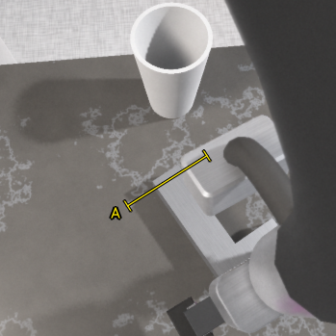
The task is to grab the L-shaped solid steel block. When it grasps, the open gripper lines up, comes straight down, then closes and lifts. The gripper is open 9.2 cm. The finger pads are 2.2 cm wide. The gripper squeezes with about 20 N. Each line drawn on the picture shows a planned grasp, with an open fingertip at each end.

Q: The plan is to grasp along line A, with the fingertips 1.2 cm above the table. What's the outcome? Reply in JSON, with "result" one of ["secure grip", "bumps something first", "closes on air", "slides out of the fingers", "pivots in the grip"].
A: {"result": "pivots in the grip"}
